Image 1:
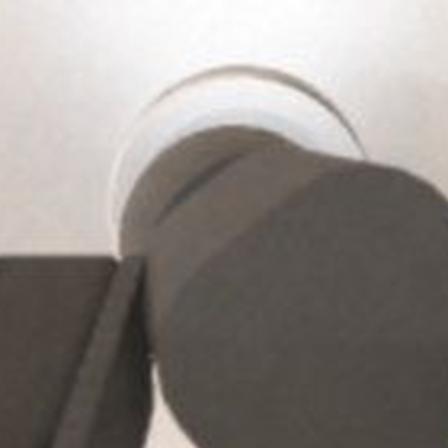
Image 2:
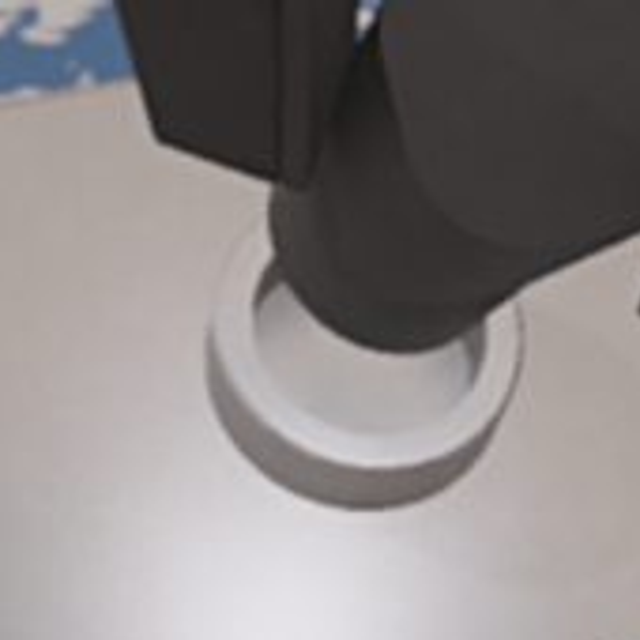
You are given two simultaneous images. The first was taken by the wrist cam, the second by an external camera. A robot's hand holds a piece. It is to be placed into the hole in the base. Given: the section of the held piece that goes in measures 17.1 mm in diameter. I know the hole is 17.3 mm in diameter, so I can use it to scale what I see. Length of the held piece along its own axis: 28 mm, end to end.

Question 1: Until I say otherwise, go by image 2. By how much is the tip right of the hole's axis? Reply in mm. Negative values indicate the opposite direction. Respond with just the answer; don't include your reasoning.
-1.0

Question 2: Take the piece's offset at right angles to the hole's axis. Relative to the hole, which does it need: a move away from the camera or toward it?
toward

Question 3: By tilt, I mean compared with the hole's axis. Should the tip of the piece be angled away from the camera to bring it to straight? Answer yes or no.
no

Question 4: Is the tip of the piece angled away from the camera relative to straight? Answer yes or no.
yes
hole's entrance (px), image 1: [243, 212]
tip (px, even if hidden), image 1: [229, 236]
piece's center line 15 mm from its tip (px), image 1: [282, 290]
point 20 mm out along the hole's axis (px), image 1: [244, 267]
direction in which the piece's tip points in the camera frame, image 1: [-0.28, -0.33, 0.90]
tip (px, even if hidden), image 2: [383, 237]
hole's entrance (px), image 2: [371, 324]
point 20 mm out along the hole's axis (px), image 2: [410, 200]
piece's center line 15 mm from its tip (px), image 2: [463, 163]
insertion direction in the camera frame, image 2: [-0.25, 0.21, 0.94]
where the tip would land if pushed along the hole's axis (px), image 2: [360, 312]
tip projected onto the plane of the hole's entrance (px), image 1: [230, 205]
